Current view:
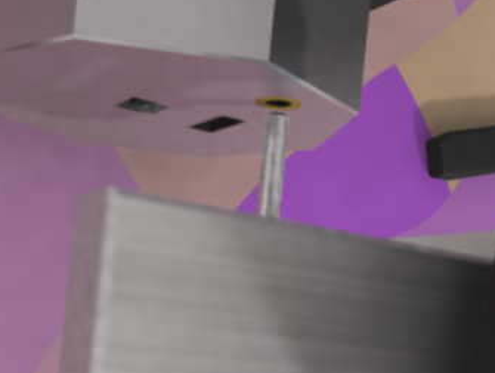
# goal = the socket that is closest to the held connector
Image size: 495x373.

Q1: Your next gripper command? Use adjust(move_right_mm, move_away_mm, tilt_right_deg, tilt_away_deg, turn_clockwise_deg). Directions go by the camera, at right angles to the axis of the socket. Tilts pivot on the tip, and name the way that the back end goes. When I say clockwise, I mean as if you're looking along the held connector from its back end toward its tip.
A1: adjust(0.0, -0.1, 0, 0, 0)
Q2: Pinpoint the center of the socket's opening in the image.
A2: (278, 103)
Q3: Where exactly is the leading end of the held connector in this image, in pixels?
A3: (277, 114)
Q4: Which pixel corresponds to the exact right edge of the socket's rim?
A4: (291, 104)
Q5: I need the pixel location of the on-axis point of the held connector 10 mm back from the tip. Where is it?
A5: (271, 173)
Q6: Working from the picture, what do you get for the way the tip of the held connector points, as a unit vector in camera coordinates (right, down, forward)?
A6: [0.10, -0.99, -0.01]
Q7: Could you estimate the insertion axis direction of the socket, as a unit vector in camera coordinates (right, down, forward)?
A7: [0.10, -1.00, 0.00]
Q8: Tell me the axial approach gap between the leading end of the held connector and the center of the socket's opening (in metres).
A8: 0.0019 m
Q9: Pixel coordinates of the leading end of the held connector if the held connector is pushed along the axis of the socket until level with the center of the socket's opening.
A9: (278, 103)
